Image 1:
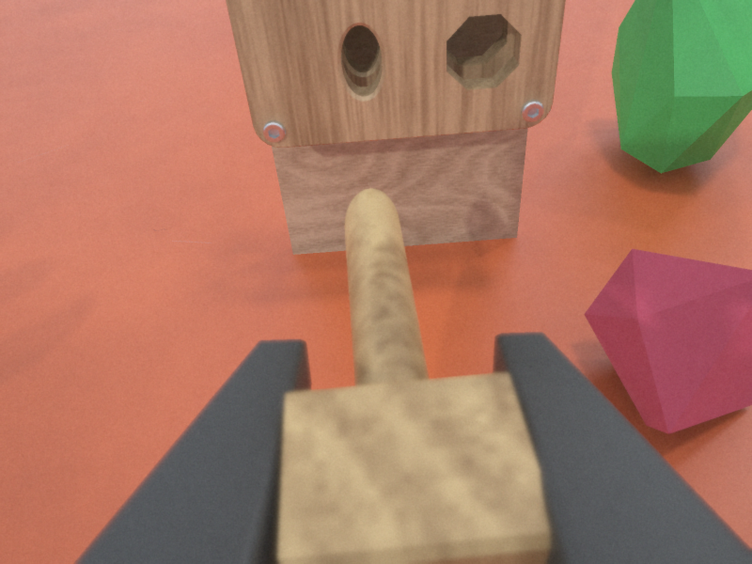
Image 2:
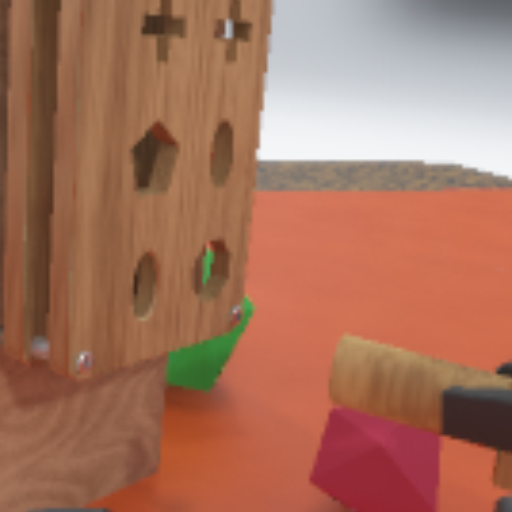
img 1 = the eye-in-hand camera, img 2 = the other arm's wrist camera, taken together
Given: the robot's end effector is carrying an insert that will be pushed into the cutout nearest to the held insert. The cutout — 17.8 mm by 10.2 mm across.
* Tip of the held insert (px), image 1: (372, 230)
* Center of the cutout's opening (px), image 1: (361, 63)
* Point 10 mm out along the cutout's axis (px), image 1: (362, 79)
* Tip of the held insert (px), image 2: (339, 369)
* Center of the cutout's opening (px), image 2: (146, 286)
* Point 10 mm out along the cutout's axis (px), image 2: (176, 294)
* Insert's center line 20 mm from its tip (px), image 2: (414, 390)
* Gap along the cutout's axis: 60 mm
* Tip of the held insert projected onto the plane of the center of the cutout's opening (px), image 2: (145, 312)
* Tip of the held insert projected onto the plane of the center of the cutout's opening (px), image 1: (365, 91)

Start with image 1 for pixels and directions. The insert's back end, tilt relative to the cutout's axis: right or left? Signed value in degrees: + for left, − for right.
-3

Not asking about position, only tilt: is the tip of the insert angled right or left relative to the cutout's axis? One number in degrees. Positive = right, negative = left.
-3

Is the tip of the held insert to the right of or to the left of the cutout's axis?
Right

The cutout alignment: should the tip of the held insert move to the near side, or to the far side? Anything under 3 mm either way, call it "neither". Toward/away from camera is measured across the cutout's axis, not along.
Near side

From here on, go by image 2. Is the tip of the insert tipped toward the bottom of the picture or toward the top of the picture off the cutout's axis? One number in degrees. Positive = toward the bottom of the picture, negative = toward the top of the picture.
1

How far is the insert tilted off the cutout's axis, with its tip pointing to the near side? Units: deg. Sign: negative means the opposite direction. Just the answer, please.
2

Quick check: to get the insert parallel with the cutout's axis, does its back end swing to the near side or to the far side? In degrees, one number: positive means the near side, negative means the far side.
2
